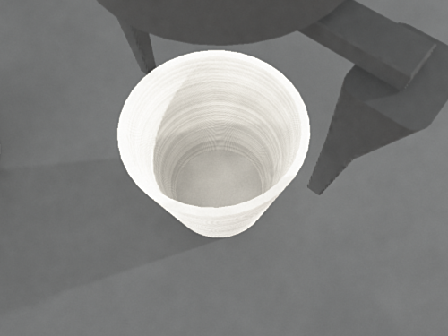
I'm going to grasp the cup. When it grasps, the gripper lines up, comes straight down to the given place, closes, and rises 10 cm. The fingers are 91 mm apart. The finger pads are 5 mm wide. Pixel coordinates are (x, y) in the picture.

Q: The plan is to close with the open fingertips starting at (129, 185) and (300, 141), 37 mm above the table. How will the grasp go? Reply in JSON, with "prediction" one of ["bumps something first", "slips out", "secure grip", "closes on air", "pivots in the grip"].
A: {"prediction": "secure grip"}
